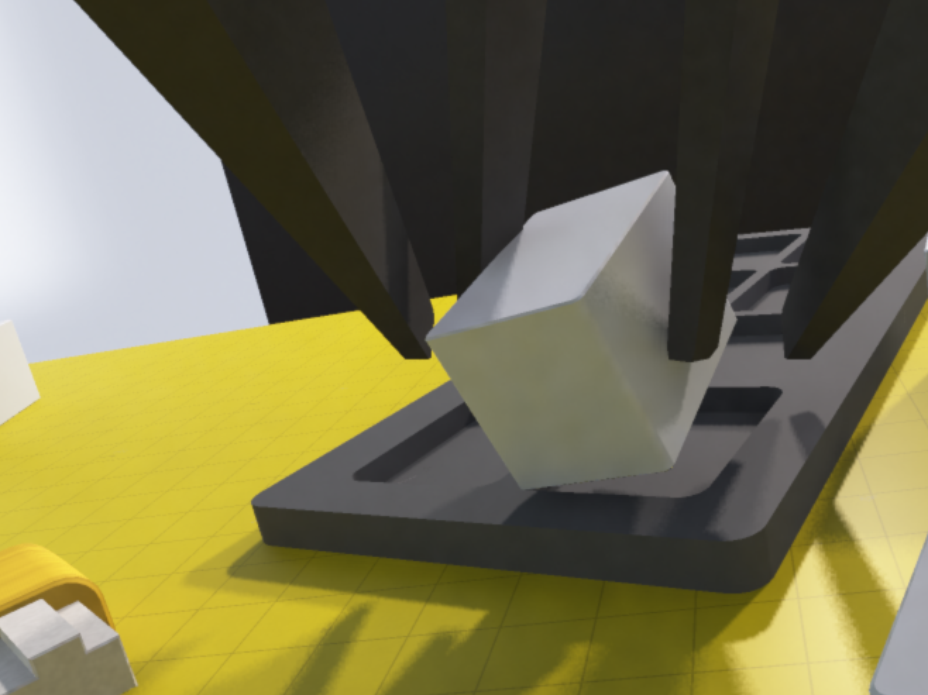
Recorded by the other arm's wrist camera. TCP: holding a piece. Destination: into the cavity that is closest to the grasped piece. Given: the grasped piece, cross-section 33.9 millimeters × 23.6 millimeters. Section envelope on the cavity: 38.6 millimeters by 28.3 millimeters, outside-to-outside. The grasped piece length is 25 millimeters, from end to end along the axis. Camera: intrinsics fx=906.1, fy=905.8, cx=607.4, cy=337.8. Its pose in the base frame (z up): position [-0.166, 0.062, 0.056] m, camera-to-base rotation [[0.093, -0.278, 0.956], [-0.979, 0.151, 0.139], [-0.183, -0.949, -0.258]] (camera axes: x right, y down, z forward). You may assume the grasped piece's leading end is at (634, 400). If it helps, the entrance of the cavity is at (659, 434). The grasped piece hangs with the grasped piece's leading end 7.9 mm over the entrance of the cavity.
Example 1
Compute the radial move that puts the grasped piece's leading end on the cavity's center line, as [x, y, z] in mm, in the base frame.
[6.0, -1.9, 0.0]

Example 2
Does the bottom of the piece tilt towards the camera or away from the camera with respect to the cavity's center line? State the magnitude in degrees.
10° away

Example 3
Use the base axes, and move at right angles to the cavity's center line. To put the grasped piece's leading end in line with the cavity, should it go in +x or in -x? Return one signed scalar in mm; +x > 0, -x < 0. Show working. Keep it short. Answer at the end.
Move right ≈ 2.6 mm, along [0.12, -0.99, 0.00]
Move away from the camera ≈ 5.8 mm, along [0.99, 0.12, 0.00]
x: 2.6 × 0.12 + 5.8 × 0.99 = 6.1 mm
=> 6.1

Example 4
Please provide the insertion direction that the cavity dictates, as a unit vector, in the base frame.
[0.00, 0.00, -1.00]

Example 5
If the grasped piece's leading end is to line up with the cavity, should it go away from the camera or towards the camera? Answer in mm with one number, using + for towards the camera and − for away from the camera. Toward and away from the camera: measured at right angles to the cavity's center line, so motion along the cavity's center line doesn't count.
-5.8

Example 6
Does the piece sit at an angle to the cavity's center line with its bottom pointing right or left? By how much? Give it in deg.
16° right

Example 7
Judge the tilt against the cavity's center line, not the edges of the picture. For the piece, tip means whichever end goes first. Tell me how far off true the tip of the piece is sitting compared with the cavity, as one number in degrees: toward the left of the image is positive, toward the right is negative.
-16°

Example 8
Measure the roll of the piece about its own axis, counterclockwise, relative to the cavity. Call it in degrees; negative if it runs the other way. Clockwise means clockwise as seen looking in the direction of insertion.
1

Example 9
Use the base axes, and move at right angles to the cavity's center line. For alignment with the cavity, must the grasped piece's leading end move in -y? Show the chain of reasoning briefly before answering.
Move right ≈ 2.6 mm, along [0.12, -0.99, 0.00]
Move away from the camera ≈ 5.8 mm, along [0.99, 0.12, 0.00]
y: 2.6 × -0.99 + 5.8 × 0.12 = -1.9 mm
=> Yes

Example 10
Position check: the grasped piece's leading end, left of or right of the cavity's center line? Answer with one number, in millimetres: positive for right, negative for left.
-2.6

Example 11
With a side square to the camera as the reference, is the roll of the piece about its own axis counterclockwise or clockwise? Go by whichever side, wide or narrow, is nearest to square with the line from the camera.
Clockwise

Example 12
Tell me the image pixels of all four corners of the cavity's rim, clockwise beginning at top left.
(510, 489), (630, 388), (788, 386), (699, 498)

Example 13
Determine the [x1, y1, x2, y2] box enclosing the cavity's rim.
[510, 386, 788, 498]

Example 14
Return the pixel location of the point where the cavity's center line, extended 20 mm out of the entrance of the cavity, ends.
(635, 305)

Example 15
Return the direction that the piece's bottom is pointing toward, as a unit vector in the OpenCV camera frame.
[0.44, 0.81, 0.40]

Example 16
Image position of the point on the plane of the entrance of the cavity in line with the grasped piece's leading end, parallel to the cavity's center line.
(644, 451)
